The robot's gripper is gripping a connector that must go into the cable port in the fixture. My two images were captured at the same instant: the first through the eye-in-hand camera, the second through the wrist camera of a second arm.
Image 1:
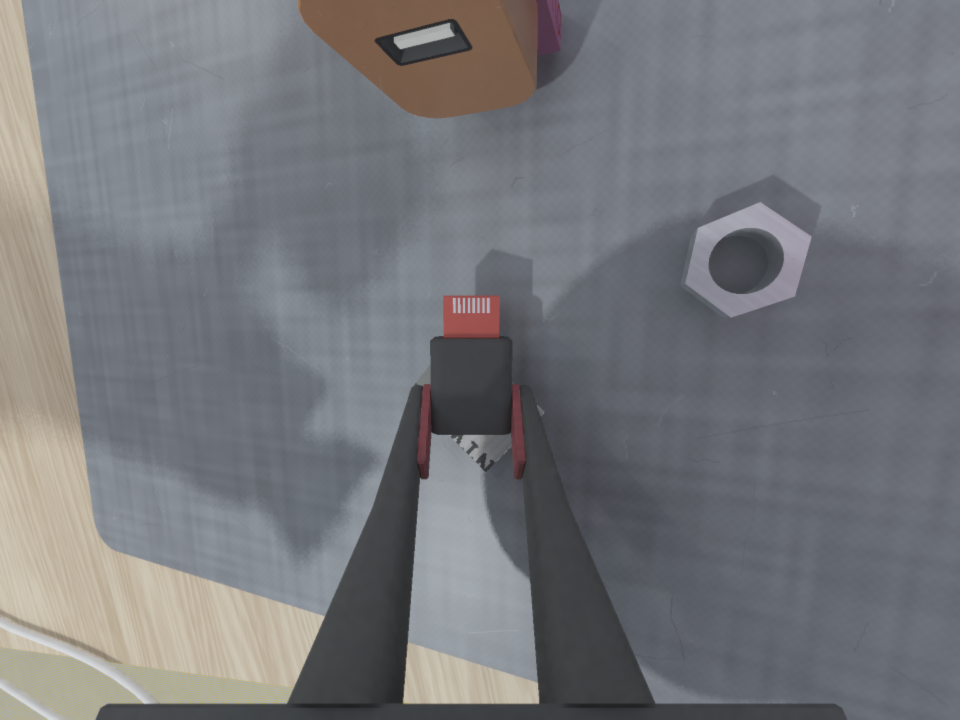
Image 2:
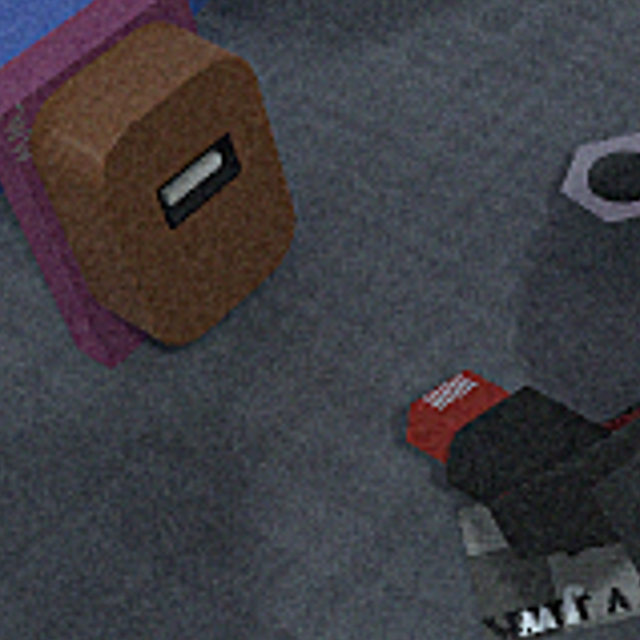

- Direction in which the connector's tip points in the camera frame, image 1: [0.00, -0.99, -0.14]
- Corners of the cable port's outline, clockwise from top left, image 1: (378, 40), (452, 22), (468, 47), (400, 63)
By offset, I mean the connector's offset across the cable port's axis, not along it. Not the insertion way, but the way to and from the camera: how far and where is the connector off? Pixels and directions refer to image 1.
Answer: 22 mm too far from the camera
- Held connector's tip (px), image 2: (436, 403)
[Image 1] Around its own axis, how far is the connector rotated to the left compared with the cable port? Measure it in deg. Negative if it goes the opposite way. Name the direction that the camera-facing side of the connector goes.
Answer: -20
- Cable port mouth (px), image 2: (199, 181)
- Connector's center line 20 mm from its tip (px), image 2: (540, 463)
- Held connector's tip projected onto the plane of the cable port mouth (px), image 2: (233, 289)
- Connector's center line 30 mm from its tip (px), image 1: (471, 417)
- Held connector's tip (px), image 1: (471, 295)
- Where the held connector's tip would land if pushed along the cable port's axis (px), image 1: (470, 106)
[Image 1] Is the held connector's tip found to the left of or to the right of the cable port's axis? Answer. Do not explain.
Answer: Right
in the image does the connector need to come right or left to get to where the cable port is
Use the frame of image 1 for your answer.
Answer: left
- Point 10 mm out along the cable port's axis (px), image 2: (248, 207)
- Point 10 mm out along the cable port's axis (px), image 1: (425, 107)
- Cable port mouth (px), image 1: (424, 44)
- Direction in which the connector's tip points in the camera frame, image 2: [-0.83, -0.41, 0.37]
